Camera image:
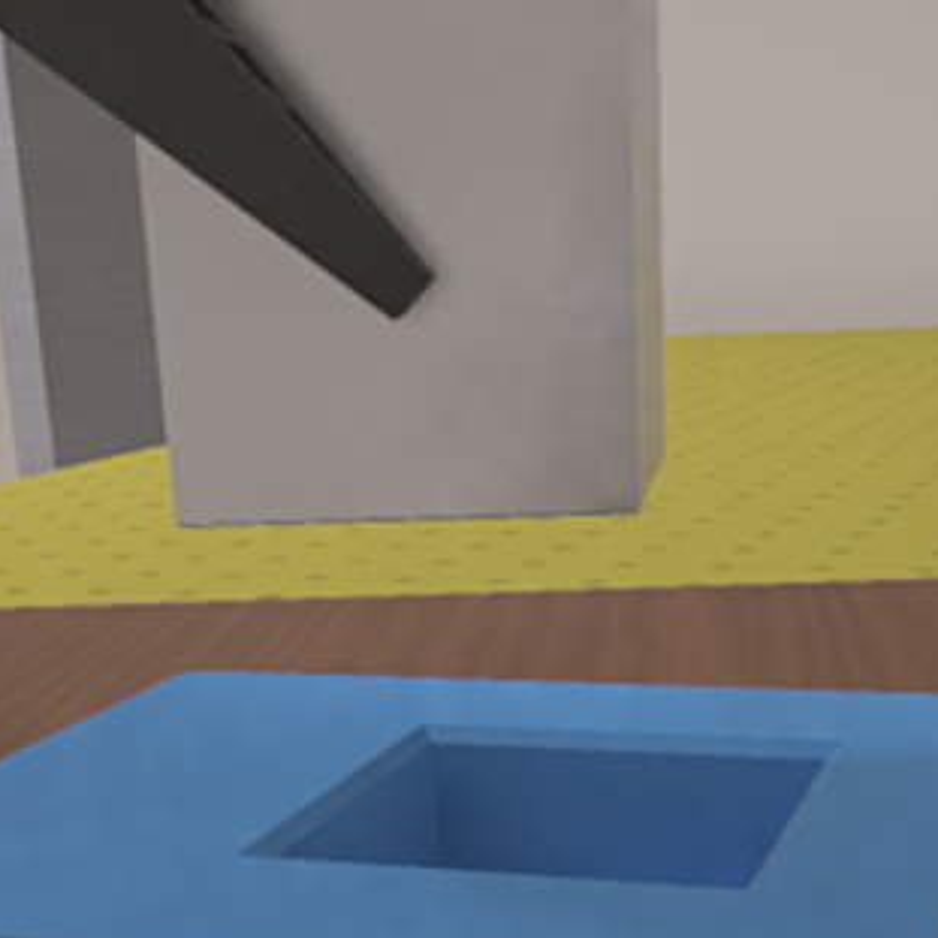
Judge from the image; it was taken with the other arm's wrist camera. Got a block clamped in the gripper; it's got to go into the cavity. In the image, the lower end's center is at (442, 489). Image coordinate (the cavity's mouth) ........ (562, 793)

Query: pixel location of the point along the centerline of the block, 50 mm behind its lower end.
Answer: (416, 16)
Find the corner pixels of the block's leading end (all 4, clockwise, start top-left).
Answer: (176, 528), (288, 470), (665, 457), (639, 514)
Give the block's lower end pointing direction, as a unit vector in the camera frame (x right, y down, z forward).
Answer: [0.05, 0.94, 0.34]
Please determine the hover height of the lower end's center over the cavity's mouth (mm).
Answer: 34.1 mm
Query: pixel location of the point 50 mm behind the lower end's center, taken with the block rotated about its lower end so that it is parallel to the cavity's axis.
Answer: (416, 16)
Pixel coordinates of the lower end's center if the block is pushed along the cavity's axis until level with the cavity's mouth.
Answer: (457, 771)
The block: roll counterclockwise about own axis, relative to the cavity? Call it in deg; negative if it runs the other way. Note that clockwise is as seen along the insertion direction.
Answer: 11
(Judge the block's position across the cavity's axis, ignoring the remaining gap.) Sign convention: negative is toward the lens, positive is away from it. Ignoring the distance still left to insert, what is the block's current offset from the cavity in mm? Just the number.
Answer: 11.7
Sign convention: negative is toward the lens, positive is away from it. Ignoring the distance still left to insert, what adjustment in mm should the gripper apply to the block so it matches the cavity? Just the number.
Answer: -11.7
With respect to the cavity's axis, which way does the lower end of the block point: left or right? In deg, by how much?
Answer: 0°
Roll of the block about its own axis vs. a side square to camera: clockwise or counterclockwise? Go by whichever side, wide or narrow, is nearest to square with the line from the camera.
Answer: Clockwise
